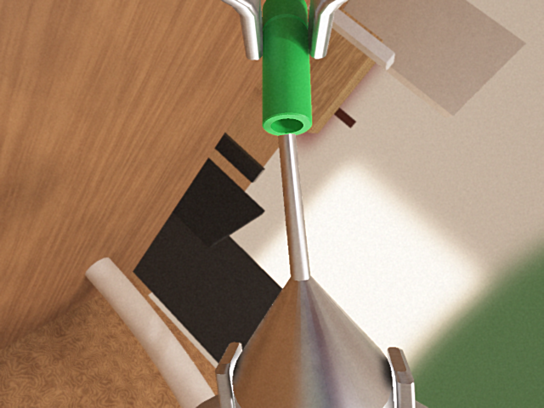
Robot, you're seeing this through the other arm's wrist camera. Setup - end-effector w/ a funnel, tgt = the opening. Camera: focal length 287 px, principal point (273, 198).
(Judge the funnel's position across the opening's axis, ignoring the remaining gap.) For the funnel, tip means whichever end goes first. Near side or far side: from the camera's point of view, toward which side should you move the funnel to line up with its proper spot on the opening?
Far side
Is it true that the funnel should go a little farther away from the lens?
Yes
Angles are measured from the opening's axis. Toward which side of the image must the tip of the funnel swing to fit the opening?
Right
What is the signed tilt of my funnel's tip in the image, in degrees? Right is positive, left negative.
-4°
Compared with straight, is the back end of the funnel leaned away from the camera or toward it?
Away from the camera
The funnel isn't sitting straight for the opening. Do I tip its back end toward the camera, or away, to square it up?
Toward
